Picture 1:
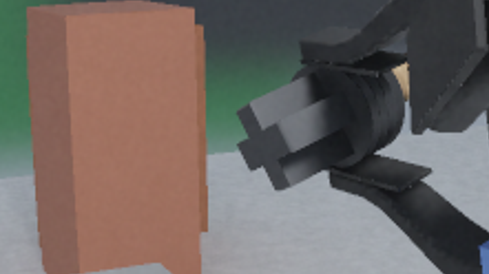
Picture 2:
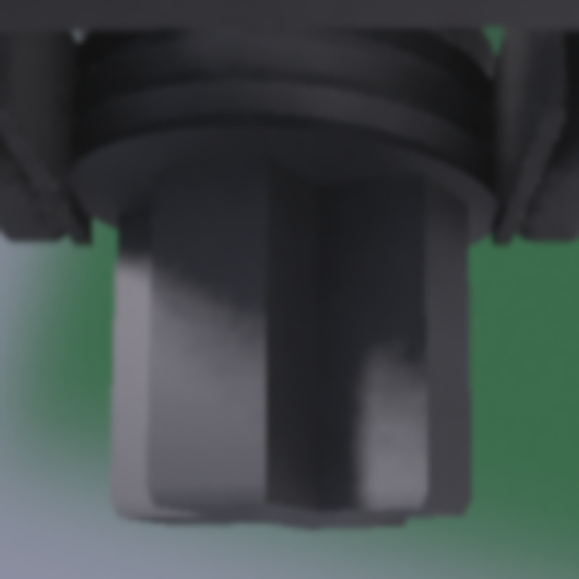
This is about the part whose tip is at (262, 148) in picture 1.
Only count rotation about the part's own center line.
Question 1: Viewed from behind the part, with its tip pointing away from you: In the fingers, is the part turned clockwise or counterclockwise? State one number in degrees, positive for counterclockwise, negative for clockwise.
-25
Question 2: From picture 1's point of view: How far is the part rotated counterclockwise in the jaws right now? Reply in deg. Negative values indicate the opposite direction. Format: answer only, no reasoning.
+25
